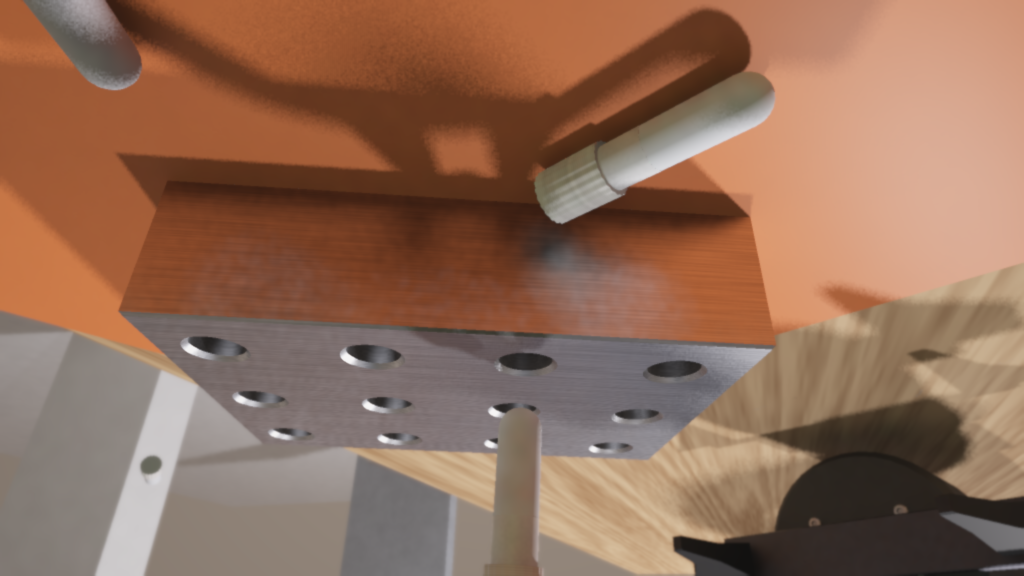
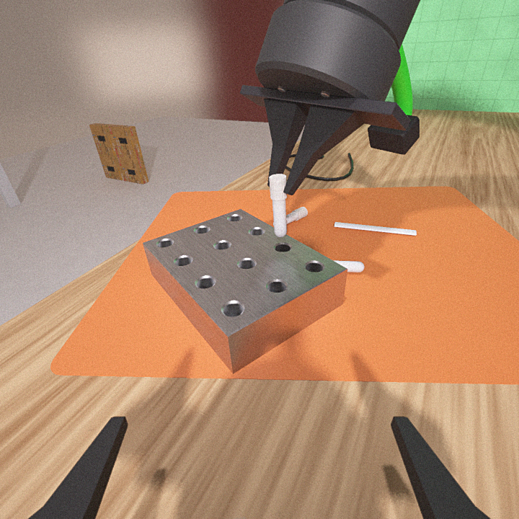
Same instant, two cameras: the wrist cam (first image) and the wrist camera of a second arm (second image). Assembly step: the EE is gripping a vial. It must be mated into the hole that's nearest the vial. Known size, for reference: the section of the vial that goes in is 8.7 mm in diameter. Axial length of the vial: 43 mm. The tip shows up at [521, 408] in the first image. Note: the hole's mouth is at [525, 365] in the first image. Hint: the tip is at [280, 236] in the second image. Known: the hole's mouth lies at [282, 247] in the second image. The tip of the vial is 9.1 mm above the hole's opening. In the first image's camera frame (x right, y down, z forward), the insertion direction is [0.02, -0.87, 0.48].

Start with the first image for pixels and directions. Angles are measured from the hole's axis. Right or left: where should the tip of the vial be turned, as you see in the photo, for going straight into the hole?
left
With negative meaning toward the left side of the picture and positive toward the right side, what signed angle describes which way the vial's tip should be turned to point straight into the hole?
-2°
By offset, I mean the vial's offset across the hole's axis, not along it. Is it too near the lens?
No
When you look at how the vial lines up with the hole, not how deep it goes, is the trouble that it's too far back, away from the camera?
Yes
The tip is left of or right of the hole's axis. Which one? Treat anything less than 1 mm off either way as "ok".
ok
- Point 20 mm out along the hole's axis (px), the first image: [524, 461]
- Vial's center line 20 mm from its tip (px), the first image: [516, 511]
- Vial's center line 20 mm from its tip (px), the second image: [279, 210]
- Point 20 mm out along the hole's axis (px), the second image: [282, 222]
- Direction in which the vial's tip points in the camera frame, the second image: [0.08, 0.83, 0.56]
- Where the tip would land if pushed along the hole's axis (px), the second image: [280, 247]
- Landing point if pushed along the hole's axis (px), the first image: [521, 367]
